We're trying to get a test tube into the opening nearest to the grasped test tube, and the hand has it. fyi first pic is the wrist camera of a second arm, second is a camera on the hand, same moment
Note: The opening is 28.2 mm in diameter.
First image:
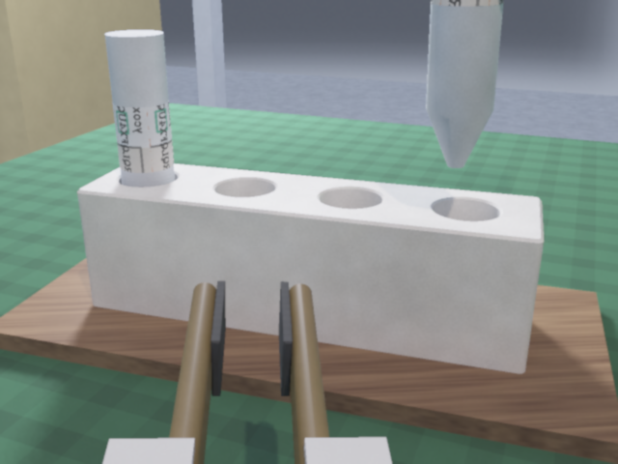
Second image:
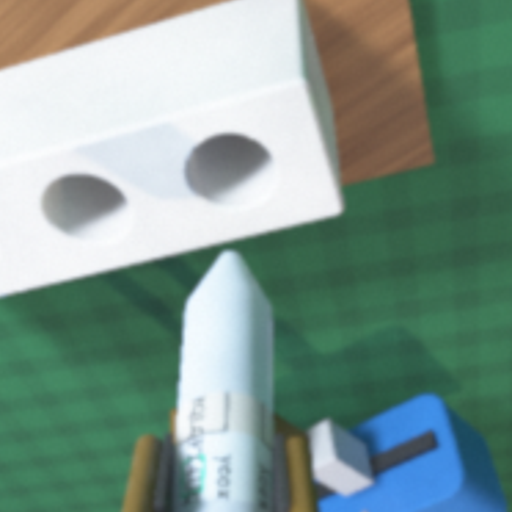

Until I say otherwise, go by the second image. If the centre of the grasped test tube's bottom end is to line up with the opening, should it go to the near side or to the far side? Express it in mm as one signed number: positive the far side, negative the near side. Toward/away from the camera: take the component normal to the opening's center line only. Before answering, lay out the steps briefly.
The second image: tip at [231, 259], opening at [231, 173]
The first image: tip at [455, 165], opening at [466, 208]
Let g be the gap along the axis, d the offset away from the second image's camera, and s the offset to the right in the second image
s ≈ 0.4 mm
In the second image it looks 25.8 mm out along the axis: 0.6 g + 0.8 d = 25.8
In the first image it looks 16.2 mm out along the axis: 0.94 g - 0.32 d - 0.13 s = 16.2
Solving: g = 22.5 mm, d = 15.4 mm
=> -15.4
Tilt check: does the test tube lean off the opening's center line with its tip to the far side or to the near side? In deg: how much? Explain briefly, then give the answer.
If it were straight, the test tube would be seen about 43° from end-on
It's seen about 44° from end-on
Its back end leans 44 - 43 = 1° to the far side, so its tip points to the near side
=> 1 degree to the near side
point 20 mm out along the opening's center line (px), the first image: [470, 162]
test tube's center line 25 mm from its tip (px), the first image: [459, 102]
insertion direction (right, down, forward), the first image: [0.00, 0.92, 0.38]
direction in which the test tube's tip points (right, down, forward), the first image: [0.02, 0.92, 0.40]
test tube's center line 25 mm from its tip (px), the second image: [229, 319]
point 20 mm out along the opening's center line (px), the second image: [230, 214]
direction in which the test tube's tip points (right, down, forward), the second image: [-0.02, -0.79, 0.61]
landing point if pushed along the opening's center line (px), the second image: [232, 212]
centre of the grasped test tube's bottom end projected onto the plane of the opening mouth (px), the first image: [451, 219]
